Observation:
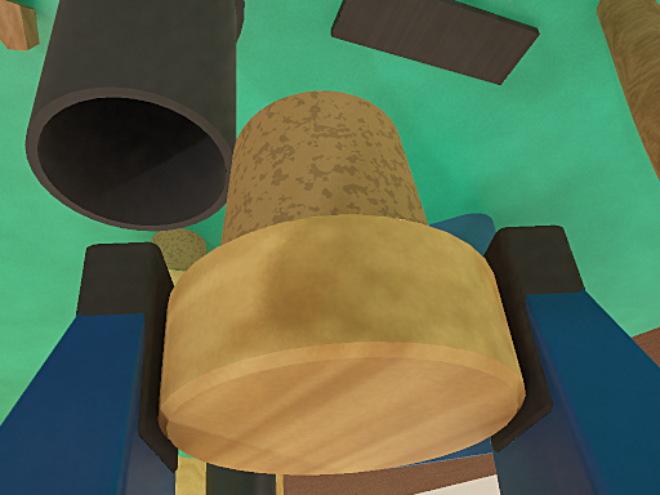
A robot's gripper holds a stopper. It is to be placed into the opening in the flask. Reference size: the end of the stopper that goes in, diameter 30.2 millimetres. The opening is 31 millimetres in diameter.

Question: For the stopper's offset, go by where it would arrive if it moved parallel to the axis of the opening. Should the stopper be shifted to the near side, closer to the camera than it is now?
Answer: No

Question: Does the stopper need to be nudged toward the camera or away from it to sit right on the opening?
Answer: Away from it

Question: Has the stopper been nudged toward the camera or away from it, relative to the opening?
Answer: Toward it

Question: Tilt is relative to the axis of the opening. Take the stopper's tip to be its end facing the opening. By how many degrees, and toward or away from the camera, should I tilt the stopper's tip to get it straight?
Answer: 2 degrees, toward the camera.

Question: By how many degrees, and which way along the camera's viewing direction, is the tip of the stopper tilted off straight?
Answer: 2° away from the camera

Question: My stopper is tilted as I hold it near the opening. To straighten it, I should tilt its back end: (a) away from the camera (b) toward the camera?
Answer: a

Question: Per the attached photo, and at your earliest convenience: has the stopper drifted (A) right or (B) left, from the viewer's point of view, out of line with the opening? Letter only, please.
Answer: A

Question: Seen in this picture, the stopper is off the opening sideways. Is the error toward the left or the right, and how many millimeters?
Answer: Toward the right, 29.6 mm

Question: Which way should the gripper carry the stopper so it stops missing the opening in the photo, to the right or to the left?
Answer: It should carry it to the left.
